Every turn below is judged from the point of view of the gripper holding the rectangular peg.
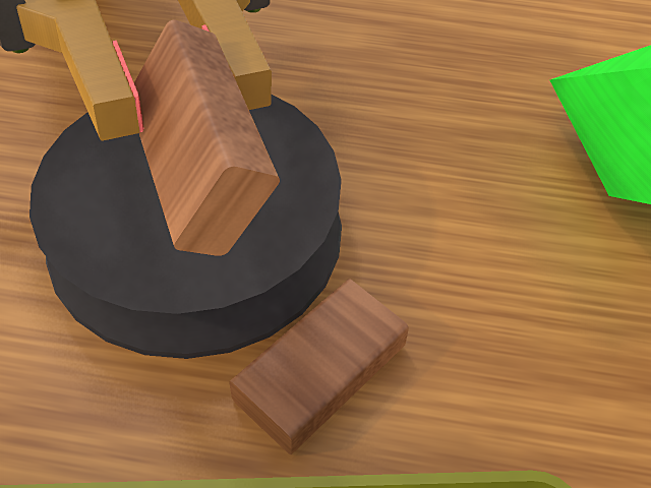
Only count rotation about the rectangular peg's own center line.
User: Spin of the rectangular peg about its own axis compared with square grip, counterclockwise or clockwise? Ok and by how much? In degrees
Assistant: 31° counterclockwise

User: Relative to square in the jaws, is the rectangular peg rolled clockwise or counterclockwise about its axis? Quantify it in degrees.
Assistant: 31° counterclockwise
